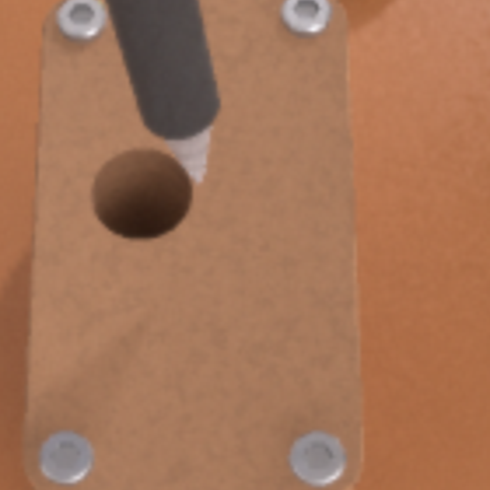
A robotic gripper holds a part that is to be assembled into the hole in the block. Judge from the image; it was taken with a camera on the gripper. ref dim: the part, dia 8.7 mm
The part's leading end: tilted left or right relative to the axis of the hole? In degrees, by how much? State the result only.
Right, 6.1 deg
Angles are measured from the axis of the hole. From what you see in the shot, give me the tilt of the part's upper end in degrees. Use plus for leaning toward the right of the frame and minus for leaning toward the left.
-6.1°
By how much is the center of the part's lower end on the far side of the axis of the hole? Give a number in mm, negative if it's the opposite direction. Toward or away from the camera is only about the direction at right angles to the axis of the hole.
-5.2
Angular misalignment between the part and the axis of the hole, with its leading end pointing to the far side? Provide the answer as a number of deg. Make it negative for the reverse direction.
-6.4
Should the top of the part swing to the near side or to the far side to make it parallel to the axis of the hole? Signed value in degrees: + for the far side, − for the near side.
-6.4
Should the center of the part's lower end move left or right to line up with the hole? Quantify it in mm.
Left, 7.1 mm
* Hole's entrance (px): (141, 193)
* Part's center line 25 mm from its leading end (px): (164, 49)
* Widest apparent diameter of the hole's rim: 102 px
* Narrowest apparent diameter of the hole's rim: 91 px
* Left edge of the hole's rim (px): (91, 198)
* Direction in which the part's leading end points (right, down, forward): [0.20, 0.43, 0.88]
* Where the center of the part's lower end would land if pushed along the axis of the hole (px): (201, 225)
